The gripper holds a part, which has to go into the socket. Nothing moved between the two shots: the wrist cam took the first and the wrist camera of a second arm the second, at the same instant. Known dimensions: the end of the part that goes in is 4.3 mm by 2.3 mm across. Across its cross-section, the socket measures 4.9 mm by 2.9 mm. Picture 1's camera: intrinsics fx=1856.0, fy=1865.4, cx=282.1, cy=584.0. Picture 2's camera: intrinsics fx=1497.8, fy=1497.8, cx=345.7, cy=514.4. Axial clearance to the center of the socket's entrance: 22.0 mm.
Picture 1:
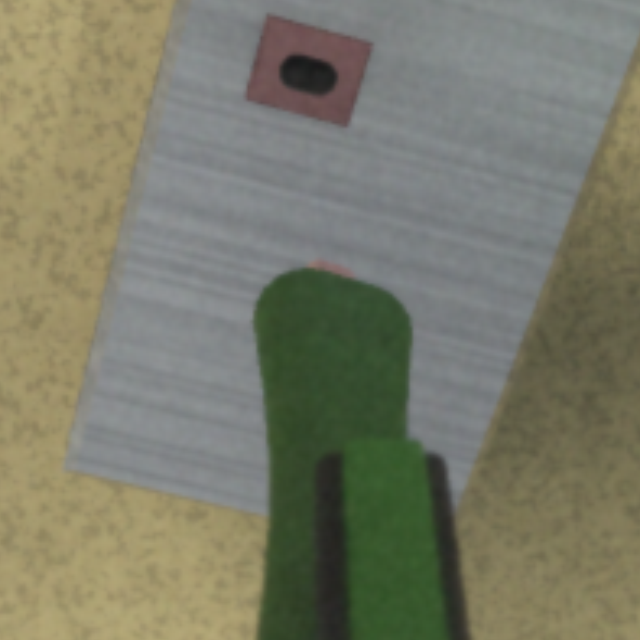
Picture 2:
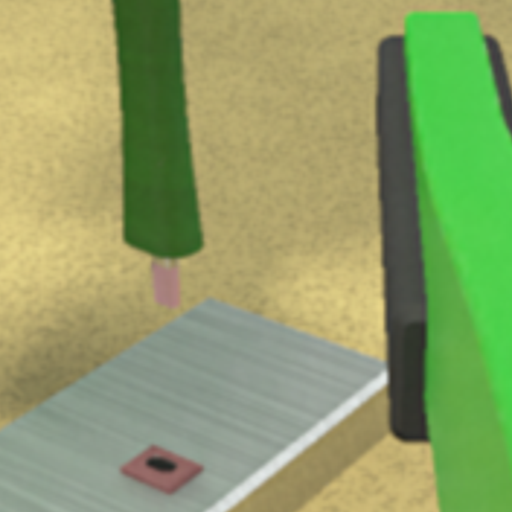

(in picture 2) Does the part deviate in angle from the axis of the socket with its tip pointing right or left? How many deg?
1° right
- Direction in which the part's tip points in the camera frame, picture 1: [0.01, -0.53, 0.85]
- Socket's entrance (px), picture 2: (161, 464)
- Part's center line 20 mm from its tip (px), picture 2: (158, 172)
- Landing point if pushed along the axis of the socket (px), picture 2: (175, 430)
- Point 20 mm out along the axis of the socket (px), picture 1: (310, 161)
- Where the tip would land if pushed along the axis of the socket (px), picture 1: (325, 171)
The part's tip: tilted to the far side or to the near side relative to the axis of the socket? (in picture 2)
Far side
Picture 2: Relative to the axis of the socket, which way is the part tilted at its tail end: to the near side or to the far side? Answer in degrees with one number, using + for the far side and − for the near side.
-2
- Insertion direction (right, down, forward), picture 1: [0.00, -0.56, 0.83]
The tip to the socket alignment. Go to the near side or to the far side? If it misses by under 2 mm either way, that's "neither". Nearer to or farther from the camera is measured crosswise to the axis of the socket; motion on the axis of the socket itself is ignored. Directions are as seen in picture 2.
Near side
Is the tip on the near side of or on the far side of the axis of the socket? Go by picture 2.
Far side
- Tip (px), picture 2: (167, 301)
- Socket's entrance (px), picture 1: (308, 75)
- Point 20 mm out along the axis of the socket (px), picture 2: (153, 346)
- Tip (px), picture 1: (330, 276)
